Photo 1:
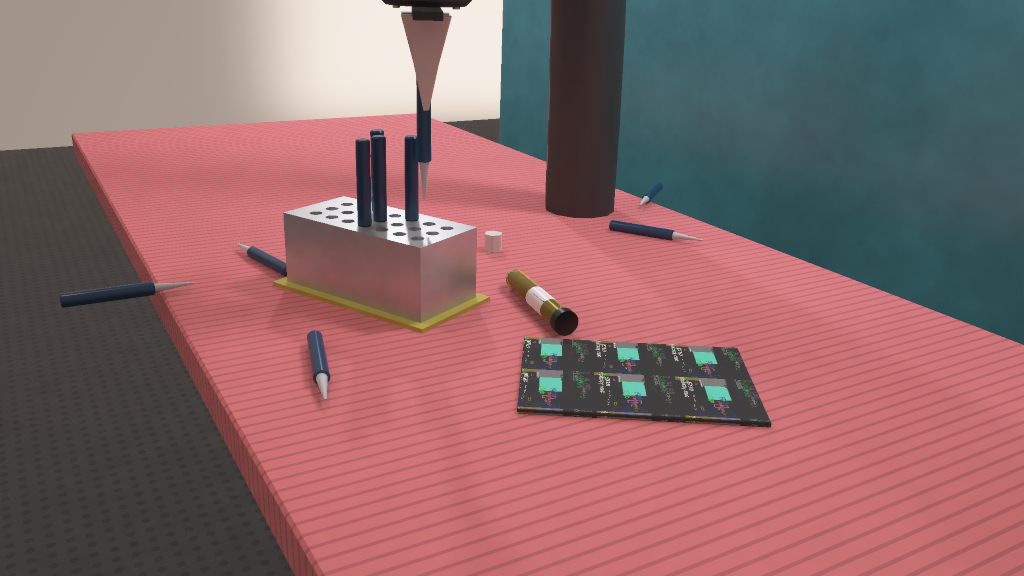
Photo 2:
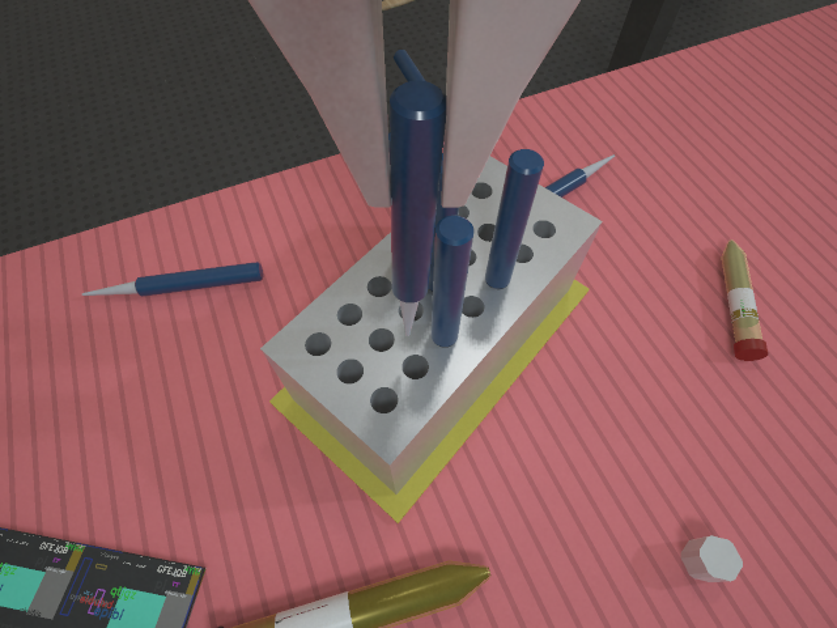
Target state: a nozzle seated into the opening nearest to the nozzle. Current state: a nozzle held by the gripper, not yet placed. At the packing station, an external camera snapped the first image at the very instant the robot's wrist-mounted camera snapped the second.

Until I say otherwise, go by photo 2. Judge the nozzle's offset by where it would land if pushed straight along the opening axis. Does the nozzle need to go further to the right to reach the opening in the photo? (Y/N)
Y

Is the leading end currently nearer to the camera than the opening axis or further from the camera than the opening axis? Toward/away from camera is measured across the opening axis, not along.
further

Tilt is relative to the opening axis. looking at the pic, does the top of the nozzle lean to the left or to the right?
right

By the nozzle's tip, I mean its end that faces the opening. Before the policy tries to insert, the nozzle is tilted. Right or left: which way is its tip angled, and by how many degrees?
Left, 2 degrees
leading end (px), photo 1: [424, 200]
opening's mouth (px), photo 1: [429, 223]
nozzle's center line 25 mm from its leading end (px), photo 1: [424, 166]
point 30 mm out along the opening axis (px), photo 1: [429, 185]
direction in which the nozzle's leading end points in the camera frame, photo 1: [-0.02, 0.95, 0.31]
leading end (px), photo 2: [407, 334]
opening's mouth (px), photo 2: [415, 366]
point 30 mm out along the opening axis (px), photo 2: [414, 329]
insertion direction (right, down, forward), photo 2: [0.00, 0.49, 0.87]
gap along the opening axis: 19.2 mm
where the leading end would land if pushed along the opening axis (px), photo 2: [408, 358]
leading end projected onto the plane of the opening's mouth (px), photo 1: [424, 224]

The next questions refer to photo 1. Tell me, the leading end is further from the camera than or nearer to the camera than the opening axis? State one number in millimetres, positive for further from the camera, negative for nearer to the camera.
-2.6

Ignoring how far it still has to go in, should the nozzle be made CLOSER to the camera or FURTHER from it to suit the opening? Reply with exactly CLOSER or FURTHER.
FURTHER
